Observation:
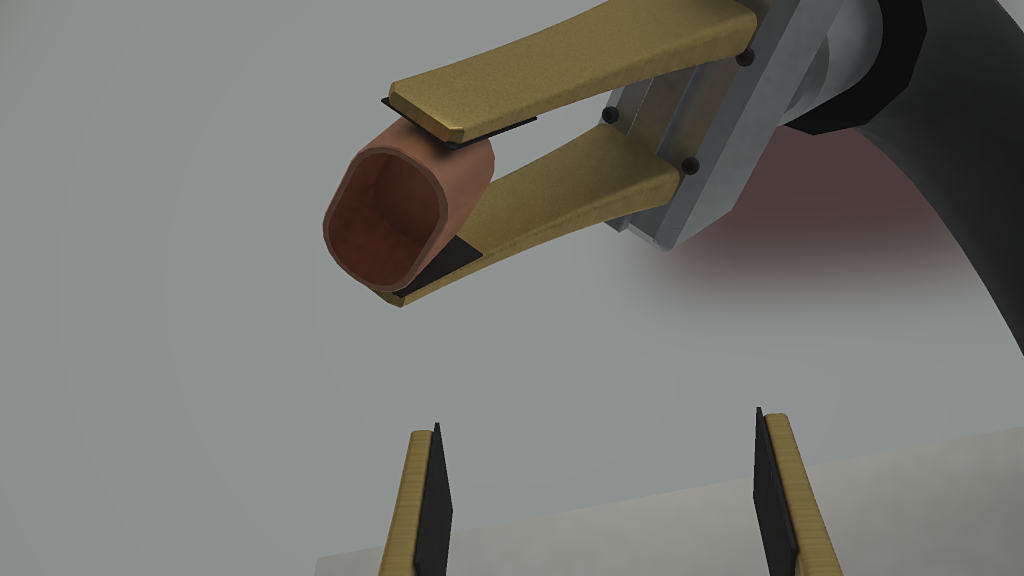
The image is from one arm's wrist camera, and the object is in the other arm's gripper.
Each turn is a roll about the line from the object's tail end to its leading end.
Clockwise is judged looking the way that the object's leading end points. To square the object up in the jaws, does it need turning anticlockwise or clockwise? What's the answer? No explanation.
Clockwise

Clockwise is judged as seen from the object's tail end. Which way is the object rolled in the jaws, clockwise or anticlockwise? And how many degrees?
Anticlockwise, 11 deg

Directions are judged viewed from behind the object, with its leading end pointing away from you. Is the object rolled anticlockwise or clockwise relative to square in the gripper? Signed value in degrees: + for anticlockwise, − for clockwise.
11
